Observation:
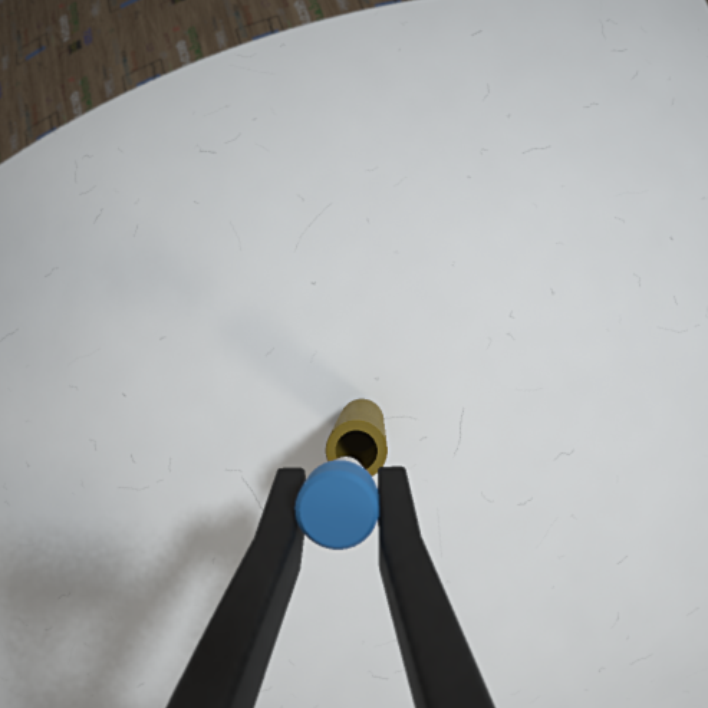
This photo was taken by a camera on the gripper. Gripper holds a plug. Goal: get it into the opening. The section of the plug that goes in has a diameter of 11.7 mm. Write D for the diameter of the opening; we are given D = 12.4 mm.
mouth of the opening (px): (356, 451)
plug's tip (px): (345, 475)
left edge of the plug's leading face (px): (327, 475)
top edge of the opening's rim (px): (356, 430)
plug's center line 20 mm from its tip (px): (340, 496)
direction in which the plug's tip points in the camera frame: [0.00, -0.24, 0.97]
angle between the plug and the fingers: 26°
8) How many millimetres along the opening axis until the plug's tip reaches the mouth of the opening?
Unclear when looking along the axis: probably 9 to 26 mm. A side view would settle it.
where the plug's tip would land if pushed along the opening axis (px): (349, 456)
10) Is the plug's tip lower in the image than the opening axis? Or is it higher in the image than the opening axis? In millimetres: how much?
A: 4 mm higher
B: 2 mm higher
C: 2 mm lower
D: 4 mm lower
C
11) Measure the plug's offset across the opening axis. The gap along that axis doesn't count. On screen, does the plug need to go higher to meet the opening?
Yes
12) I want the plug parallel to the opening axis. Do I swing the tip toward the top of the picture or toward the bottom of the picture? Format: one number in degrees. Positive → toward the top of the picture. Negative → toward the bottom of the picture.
1
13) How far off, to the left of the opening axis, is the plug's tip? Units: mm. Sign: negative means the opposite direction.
2
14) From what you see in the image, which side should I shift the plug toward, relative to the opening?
The right
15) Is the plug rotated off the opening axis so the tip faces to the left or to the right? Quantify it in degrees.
0°
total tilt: 1°
